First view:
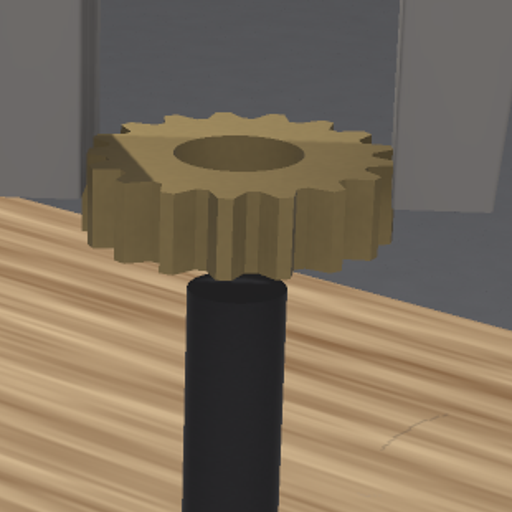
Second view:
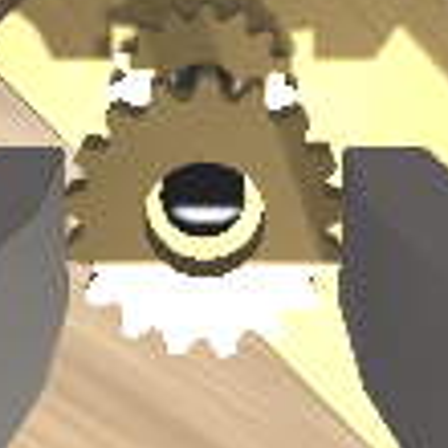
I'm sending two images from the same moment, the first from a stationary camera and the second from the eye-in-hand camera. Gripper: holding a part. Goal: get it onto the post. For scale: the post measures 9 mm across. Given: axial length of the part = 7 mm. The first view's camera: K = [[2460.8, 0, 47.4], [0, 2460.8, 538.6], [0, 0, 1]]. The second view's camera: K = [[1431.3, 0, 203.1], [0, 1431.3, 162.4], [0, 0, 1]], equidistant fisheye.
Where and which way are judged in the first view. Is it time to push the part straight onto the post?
Yes. It's lined up and straight, so slide it straight on.
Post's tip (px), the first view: x=237, y=287
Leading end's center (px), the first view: x=236, y=231
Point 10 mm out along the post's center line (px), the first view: x=240, y=179
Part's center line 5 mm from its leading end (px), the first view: x=238, y=176
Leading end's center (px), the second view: x=204, y=203
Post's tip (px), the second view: x=202, y=196
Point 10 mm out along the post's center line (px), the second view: x=202, y=221
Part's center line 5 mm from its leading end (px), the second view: x=204, y=215
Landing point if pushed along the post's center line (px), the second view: x=204, y=190
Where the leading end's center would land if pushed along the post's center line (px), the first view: x=234, y=289
